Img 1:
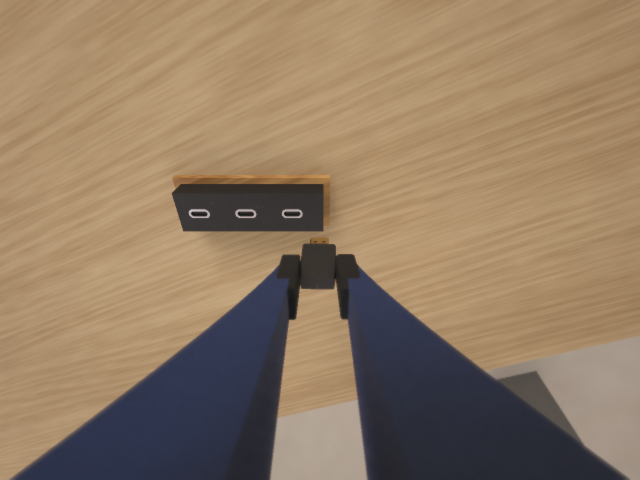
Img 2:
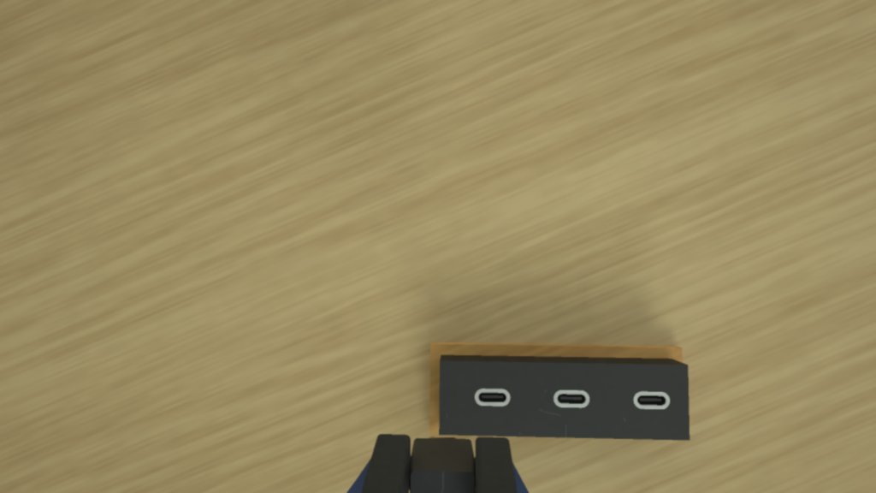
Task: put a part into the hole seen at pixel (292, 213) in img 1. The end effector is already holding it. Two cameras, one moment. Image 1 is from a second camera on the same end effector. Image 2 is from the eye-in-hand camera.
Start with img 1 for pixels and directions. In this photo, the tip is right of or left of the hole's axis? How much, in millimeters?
right, 14.2 mm
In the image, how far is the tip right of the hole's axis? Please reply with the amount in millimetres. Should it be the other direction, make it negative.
14.2
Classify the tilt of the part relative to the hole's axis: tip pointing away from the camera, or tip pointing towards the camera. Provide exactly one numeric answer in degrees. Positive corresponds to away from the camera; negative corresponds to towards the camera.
-1.9
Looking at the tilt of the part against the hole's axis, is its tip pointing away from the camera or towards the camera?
towards
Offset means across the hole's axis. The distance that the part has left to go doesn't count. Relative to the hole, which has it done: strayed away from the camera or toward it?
toward
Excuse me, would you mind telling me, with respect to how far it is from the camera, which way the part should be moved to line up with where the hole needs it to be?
Farther from the camera
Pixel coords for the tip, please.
(319, 239)
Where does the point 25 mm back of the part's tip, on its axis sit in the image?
(317, 278)
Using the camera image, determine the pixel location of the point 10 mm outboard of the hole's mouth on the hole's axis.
(290, 223)
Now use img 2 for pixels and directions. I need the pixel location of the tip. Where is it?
(442, 442)
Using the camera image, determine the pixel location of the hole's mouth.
(492, 397)
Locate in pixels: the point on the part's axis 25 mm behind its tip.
(442, 481)
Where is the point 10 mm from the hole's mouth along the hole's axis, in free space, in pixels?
(494, 405)
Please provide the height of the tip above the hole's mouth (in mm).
30.2 mm
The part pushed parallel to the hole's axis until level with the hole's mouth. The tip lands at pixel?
(445, 409)
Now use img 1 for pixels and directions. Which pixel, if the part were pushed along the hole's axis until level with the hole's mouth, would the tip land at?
(319, 207)
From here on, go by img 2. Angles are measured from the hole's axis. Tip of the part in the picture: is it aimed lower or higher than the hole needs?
lower
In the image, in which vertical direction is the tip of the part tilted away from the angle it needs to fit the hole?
Down
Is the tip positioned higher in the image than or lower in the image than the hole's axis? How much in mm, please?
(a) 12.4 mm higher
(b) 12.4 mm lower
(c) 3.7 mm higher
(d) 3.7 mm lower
d
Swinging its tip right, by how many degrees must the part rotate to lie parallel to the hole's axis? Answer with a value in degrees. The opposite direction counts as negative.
1.5
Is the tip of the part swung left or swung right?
It's swung left.
